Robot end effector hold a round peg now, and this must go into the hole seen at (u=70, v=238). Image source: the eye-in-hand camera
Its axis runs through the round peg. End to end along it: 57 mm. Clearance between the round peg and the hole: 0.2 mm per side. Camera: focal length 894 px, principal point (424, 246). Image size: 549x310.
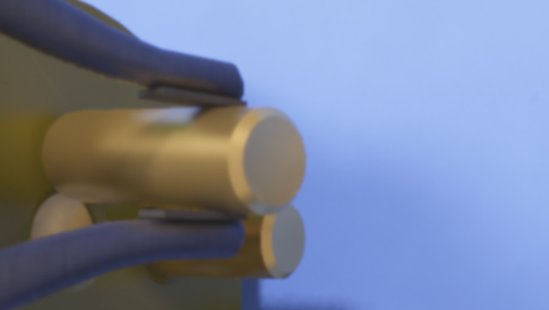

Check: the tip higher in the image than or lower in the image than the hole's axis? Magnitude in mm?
higher, 17.2 mm

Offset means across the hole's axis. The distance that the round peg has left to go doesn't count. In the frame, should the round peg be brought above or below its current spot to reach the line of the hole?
Below

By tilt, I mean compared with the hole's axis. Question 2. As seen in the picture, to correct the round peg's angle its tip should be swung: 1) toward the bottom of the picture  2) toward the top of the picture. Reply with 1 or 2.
1

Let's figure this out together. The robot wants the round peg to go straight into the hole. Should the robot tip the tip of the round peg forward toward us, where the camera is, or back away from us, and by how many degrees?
Forward toward us, 14 degrees.

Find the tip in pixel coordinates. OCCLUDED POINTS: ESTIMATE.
(79, 156)

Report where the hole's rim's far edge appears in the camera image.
(102, 236)

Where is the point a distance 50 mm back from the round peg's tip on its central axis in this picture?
(246, 160)

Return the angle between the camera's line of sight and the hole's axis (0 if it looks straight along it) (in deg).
47°

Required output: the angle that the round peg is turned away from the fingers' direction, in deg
90°

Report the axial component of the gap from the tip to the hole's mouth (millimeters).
2.0 mm

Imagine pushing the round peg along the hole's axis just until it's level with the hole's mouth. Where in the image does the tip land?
(71, 156)

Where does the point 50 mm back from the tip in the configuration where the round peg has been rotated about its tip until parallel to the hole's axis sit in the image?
(288, 150)
